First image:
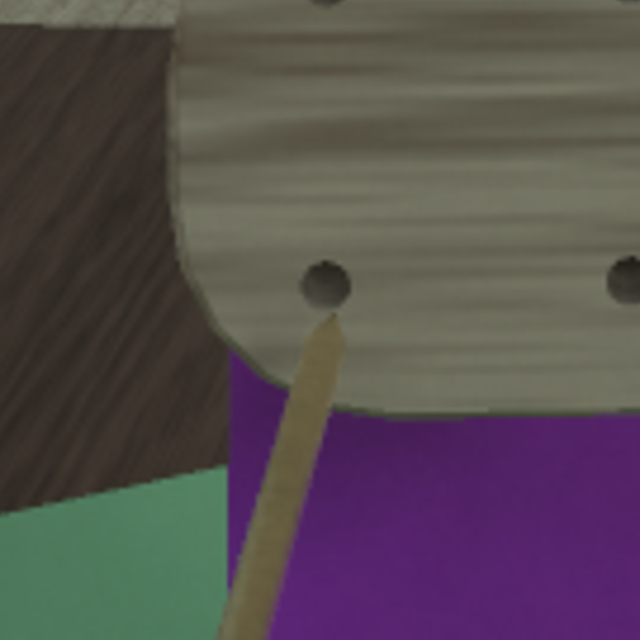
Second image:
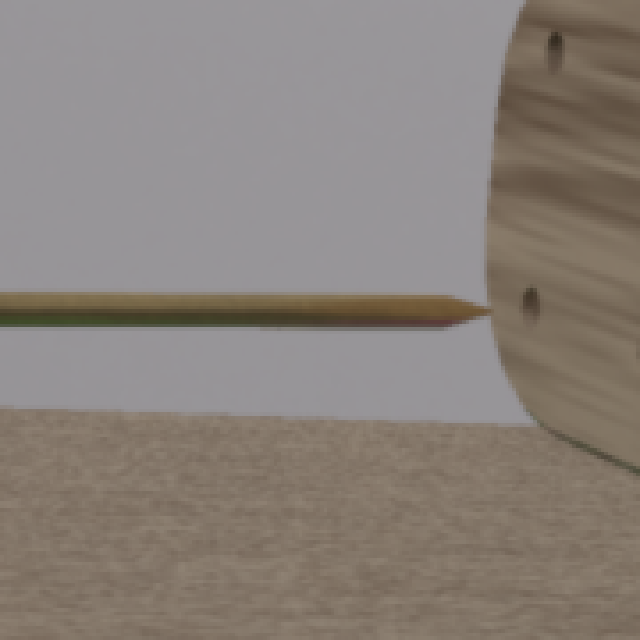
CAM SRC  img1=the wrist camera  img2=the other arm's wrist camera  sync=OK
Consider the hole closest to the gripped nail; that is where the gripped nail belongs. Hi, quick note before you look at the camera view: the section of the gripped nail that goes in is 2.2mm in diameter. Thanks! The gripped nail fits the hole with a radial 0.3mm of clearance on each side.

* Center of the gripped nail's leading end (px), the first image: (334, 316)
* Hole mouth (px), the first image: (325, 286)
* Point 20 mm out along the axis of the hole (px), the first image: (283, 476)
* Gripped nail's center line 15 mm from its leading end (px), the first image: (290, 470)
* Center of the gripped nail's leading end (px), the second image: (491, 311)
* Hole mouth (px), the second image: (530, 307)
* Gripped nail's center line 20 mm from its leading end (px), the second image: (195, 310)
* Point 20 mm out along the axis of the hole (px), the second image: (243, 298)
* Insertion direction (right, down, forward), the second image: [0.92, 0.08, 0.39]
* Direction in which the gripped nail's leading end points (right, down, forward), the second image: [0.93, 0.05, 0.35]
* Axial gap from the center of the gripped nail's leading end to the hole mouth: 3 mm
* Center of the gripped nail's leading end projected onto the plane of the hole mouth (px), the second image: (535, 313)
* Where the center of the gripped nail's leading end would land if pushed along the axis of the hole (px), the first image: (339, 289)
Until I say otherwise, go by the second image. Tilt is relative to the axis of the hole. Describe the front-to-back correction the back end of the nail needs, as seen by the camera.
Leaning toward the camera
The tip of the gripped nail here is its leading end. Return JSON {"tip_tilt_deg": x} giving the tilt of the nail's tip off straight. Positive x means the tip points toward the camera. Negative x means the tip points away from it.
{"tip_tilt_deg": 2.7}
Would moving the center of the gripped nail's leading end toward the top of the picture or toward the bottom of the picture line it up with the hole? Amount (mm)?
0 mm
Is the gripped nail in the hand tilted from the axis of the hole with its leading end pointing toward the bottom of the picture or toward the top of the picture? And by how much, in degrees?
1.4 degrees up
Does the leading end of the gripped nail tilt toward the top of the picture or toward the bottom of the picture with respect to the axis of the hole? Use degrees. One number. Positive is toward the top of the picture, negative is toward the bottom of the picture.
1.4
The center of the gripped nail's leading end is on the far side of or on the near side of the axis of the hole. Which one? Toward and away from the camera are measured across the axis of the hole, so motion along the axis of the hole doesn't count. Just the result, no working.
Near side
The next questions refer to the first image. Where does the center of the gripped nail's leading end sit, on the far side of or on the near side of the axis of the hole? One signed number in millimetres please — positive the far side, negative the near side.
0
